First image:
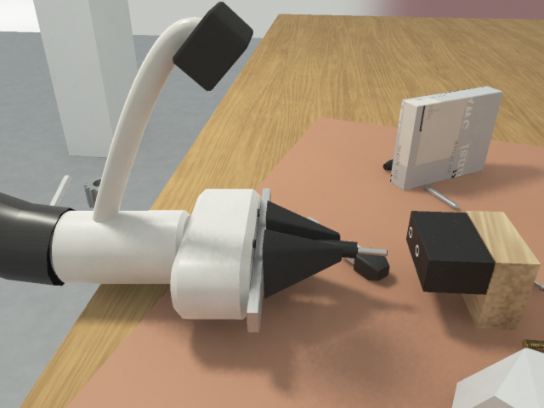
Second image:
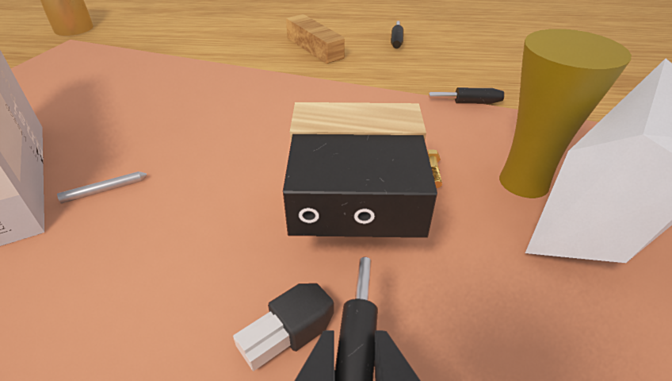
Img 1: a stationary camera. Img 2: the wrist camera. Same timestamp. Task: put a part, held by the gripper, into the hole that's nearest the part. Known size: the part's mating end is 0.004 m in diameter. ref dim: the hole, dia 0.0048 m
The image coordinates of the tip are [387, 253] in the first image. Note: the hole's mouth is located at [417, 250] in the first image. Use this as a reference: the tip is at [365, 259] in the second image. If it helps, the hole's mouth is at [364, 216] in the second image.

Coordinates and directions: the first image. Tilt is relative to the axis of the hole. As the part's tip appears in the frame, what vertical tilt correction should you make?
Tip tilted up
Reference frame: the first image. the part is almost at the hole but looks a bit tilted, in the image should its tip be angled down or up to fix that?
its tip should be angled up.
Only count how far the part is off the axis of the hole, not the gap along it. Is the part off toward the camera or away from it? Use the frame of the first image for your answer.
away
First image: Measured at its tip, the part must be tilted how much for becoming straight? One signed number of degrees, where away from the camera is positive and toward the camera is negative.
+6°
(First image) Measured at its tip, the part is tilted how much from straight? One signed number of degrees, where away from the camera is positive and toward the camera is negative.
-6°
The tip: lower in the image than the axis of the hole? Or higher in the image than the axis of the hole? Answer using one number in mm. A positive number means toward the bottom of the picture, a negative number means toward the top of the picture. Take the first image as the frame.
2.1
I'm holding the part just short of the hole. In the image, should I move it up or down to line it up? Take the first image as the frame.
up
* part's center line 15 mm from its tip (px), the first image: [361, 250]
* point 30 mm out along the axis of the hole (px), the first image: [366, 248]
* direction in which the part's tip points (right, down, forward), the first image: [0.98, 0.07, -0.16]
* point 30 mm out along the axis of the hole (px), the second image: [367, 288]
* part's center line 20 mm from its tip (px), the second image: [359, 314]
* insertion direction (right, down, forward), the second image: [0.02, -0.66, 0.75]
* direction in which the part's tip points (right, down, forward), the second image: [0.13, -0.67, 0.73]
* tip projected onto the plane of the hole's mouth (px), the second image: [363, 221]
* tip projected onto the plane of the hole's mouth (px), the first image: [416, 254]
